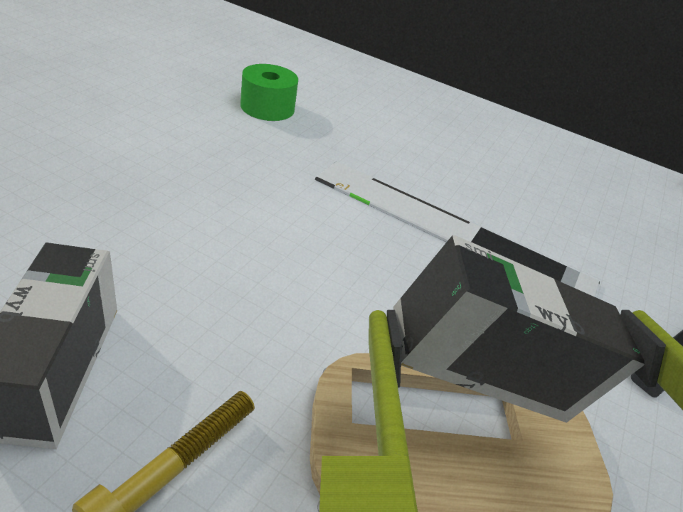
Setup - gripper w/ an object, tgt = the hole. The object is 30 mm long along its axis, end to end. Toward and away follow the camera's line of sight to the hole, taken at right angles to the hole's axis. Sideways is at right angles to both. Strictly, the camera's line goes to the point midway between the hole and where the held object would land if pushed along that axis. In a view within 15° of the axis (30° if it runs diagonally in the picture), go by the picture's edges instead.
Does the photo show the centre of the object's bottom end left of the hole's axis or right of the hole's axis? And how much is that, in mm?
6.8 mm right
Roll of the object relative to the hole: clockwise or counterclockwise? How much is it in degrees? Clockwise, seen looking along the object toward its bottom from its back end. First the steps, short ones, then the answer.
Across its bottom, its midline runs from [396, 336] to [552, 393]
Matched to the hole, that would run from [396, 336] to [552, 393]
So it's rolled about 0°
Answer: 0 degrees
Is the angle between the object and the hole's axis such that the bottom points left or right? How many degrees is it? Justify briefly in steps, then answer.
Bottom at [478, 366]
30 mm back along its center line: [550, 298]
If it were straight, that would be at [517, 291]
The difference has a component of 33.6 px right
At about 4.21 px/mm, that's 33.6 / 4.21 = 8.0 mm
Its back end leans asin(8.0 / 30) = 15° that way, so its bottom points left
Answer: 15 degrees left
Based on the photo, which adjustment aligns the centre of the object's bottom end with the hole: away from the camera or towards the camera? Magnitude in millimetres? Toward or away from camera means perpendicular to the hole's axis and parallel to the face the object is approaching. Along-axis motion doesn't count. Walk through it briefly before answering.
Bottom at [478, 366], hole at [434, 403]
Gap along the axis ≈ 34.1 mm
Pushed straight in, it lands at [444, 432]
Its miss has a component of 21.0 px towards the camera
Scale that way ≈ 2.43 px/mm
Offset = 21.0 / 2.43 = 8.6 mm
Answer: 8.6 mm away
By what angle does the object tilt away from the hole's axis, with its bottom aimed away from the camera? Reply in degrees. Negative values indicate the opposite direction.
-10
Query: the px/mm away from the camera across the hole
2.3
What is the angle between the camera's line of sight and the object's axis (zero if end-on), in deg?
56
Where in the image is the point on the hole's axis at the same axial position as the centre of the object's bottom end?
[466, 336]
